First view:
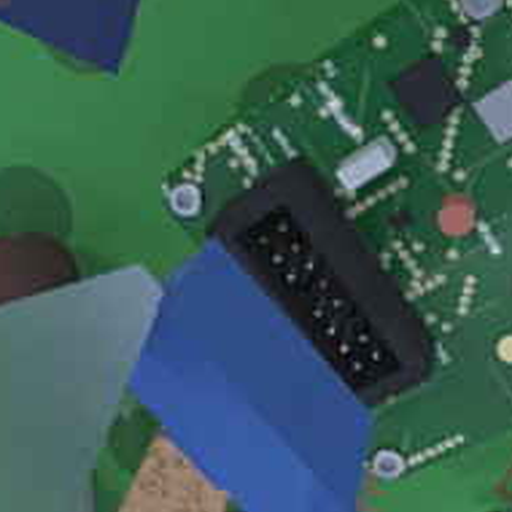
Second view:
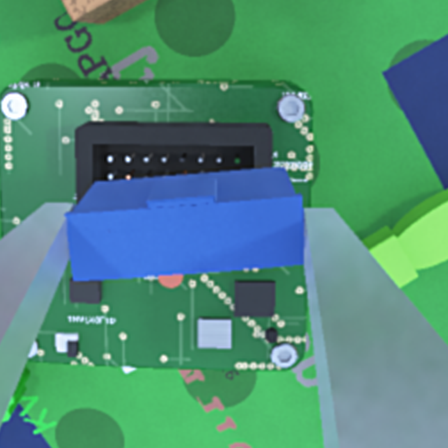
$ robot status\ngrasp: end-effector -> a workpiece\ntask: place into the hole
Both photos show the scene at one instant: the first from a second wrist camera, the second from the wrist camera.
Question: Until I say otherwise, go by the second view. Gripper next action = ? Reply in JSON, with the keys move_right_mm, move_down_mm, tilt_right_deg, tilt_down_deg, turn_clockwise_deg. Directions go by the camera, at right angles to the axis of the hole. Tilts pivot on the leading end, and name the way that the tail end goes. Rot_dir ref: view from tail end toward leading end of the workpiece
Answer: {"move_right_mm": -6.2, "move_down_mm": -1.4, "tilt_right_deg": -1, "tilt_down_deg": -2, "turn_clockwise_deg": 5}
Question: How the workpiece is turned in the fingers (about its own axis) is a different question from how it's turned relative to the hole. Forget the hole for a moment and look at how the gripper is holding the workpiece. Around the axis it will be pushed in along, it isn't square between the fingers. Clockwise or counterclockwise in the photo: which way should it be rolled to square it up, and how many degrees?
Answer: clockwise, 5 degrees
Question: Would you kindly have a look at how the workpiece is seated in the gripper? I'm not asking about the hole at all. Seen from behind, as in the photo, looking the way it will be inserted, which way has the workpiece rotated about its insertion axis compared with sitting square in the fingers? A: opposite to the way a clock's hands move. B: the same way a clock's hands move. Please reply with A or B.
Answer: A
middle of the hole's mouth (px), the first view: x=319, y=303
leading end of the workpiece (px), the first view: x=270, y=347
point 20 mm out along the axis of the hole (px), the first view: x=297, y=357
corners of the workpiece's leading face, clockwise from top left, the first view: x=164, y=278, x=215, y=236, x=375, y=416, x=321, y=450
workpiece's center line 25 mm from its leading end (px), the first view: x=230, y=435
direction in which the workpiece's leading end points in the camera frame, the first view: [0.21, -0.40, 0.89]
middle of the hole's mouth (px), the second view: x=172, y=170
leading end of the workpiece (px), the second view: x=191, y=201
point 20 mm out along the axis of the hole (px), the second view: x=163, y=186
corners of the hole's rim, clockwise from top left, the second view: x=92, y=143, x=254, y=145, x=254, y=196, x=92, y=193
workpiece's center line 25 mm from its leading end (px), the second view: x=185, y=238
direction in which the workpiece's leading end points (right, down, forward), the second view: [0.01, -0.14, 0.99]
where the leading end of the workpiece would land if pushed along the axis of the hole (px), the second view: x=199, y=176
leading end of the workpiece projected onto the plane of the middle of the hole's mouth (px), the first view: x=305, y=272
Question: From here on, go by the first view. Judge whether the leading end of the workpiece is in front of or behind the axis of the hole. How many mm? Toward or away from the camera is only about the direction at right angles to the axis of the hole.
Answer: in front, 4.6 mm
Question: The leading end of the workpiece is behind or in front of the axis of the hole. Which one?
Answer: in front
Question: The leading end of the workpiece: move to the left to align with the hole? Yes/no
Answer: no
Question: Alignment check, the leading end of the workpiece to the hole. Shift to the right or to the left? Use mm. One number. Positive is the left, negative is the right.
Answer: -4.4
